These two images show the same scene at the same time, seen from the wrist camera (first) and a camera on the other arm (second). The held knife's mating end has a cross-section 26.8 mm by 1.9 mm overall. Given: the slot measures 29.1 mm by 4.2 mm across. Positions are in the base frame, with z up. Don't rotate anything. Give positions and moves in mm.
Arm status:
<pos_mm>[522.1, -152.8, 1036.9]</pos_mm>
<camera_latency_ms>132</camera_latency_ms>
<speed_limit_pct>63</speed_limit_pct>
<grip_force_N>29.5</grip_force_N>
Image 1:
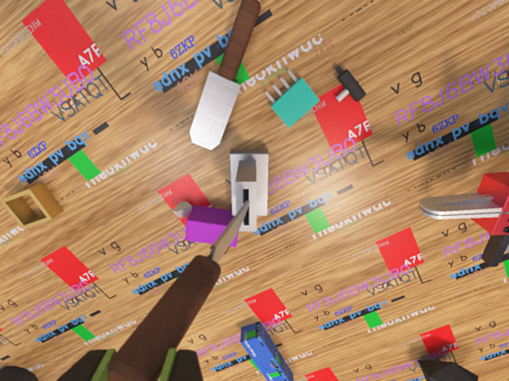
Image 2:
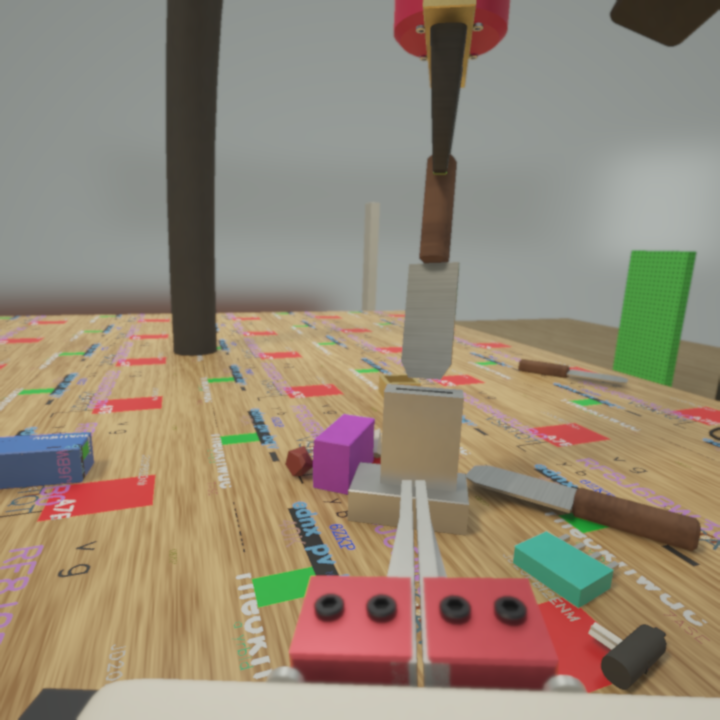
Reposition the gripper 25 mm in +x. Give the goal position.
[547.1, -152.8, 1036.9]
